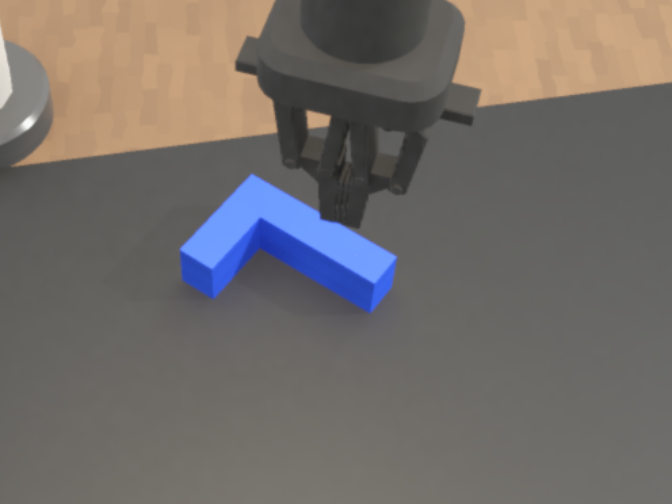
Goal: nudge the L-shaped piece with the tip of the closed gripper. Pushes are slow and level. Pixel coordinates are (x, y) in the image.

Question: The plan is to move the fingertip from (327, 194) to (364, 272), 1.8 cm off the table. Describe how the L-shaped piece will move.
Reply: It slides, and turns clockwise by about 20° (seen from above).
